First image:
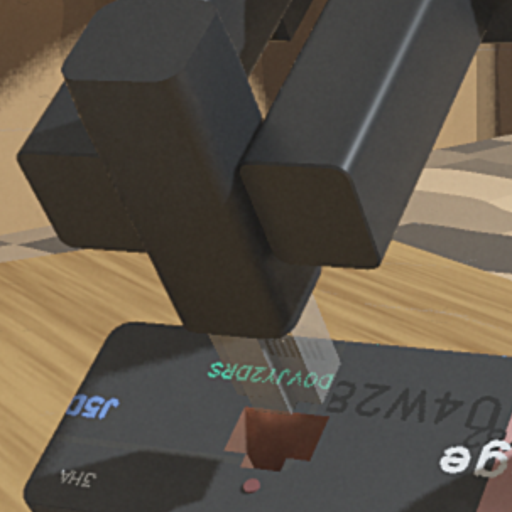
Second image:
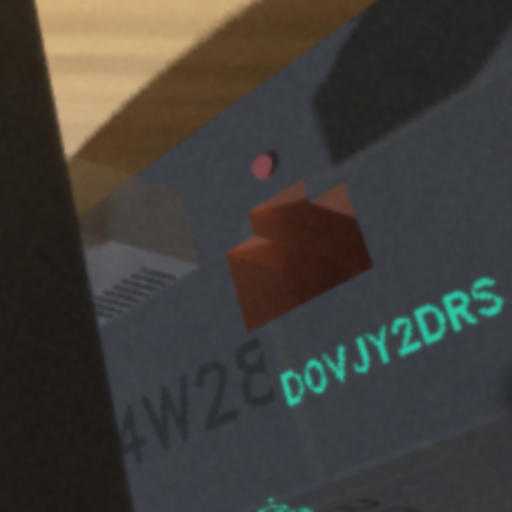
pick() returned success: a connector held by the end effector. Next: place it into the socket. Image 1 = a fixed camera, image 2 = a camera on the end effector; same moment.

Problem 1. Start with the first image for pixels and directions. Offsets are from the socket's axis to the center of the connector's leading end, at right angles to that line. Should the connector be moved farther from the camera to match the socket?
Yes
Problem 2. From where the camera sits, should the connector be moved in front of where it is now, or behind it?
behind
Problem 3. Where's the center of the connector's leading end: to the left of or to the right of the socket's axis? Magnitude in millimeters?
right, 4 mm
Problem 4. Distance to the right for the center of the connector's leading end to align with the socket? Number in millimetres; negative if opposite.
-4
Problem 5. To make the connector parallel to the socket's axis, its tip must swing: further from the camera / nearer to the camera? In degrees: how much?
0°
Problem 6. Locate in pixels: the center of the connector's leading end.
[289, 380]
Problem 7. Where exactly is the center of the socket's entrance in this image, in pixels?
[276, 433]
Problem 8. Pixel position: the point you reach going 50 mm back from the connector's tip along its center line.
[150, 67]
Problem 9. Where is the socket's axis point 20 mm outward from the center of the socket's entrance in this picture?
[228, 330]
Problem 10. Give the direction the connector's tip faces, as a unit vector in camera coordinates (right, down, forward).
[0.27, 0.64, 0.71]
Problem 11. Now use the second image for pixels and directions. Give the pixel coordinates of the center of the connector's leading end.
[140, 261]
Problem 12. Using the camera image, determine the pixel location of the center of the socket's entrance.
[294, 259]
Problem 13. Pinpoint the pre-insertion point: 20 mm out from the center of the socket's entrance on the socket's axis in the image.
[95, 200]
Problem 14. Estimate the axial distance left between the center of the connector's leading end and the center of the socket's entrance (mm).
11 mm
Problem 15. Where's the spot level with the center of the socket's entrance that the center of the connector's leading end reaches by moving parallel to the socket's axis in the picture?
[244, 291]
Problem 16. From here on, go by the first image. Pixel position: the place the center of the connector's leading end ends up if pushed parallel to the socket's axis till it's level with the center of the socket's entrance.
[314, 436]
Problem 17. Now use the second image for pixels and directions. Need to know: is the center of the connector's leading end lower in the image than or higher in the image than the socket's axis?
lower
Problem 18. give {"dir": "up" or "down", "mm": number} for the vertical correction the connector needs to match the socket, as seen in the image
{"dir": "up", "mm": 4}
